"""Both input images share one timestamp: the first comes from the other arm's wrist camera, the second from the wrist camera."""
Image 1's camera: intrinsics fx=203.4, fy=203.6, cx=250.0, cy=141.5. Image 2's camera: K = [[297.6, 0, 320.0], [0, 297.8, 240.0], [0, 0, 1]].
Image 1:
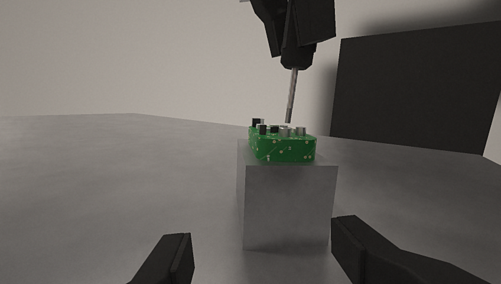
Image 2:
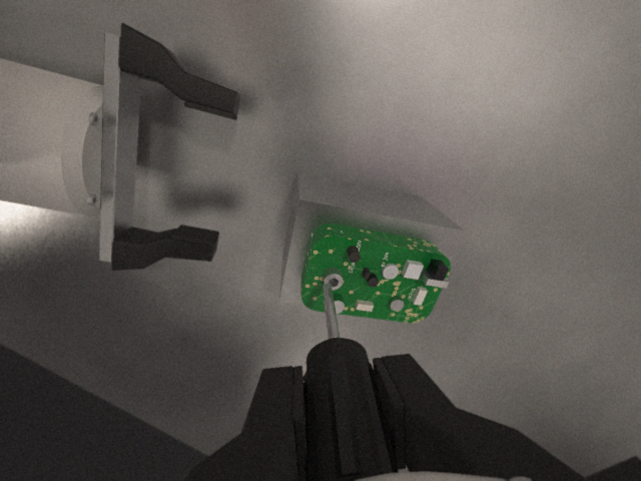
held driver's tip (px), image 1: (287, 123)
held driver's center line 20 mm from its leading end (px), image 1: (291, 92)
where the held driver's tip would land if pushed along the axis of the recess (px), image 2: (326, 282)
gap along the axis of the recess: 3.4 mm
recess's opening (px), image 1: (285, 127)
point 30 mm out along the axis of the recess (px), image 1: (288, 82)
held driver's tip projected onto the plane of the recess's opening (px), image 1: (287, 128)
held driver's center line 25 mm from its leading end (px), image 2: (332, 329)
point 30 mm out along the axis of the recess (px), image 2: (343, 329)
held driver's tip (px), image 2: (327, 286)
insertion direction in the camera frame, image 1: [-0.04, 0.98, 0.20]
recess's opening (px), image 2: (333, 282)
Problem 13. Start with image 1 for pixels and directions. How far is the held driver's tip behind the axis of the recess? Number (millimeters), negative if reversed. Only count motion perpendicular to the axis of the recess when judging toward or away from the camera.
-3.0
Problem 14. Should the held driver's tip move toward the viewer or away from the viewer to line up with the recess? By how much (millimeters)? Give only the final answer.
3.0 mm away
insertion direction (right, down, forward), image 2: [-0.08, -0.43, 0.90]
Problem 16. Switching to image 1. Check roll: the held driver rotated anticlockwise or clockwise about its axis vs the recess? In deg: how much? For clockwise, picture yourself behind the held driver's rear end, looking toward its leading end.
Hard to tell from this view: somewhere between 5 degrees anticlockwise and 33 degrees anticlockwise. I'd look again from closer, or from another side.
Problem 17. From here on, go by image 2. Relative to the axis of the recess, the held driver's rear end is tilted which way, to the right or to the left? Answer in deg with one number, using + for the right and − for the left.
-1
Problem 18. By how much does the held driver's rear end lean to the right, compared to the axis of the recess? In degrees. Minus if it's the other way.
-1
